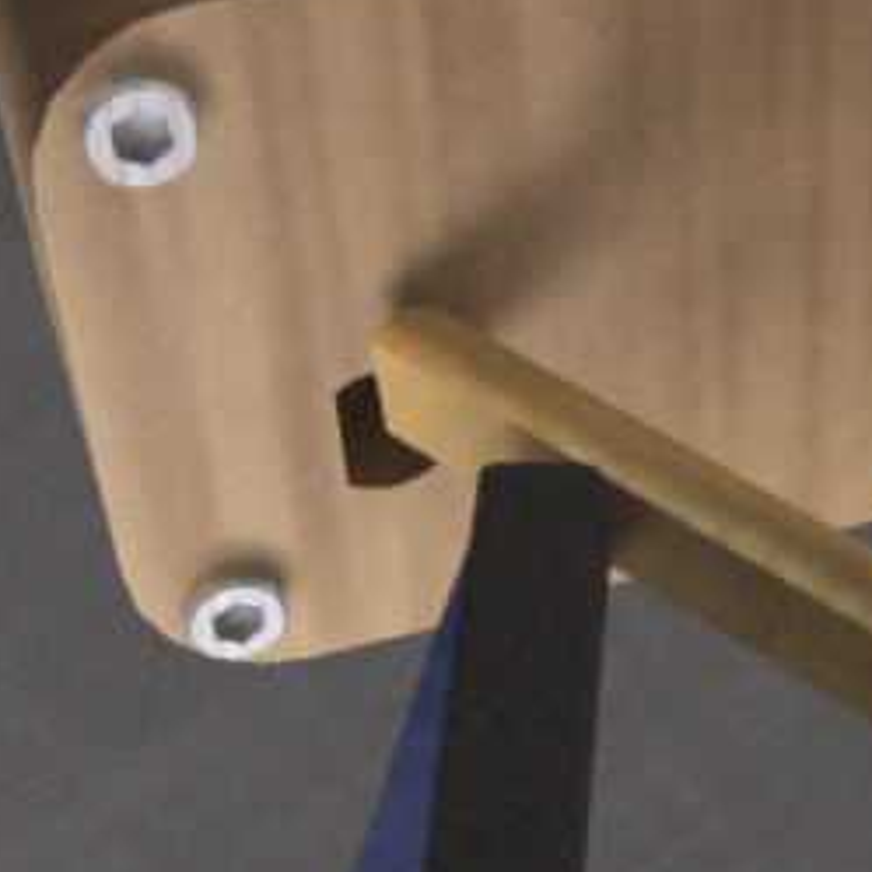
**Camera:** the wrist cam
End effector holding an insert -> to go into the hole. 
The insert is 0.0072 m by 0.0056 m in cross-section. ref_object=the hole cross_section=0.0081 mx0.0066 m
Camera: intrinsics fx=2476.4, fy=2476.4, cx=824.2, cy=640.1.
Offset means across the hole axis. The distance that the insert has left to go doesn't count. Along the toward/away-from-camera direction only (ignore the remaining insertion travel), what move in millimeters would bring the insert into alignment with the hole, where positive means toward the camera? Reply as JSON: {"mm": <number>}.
{"mm": -4.7}
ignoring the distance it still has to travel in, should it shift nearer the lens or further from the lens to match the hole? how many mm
further from the lens, 4.7 mm
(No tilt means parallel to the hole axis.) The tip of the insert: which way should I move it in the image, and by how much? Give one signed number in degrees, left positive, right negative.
-26.0°
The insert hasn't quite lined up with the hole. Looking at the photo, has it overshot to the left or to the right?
It has overshot to the right.
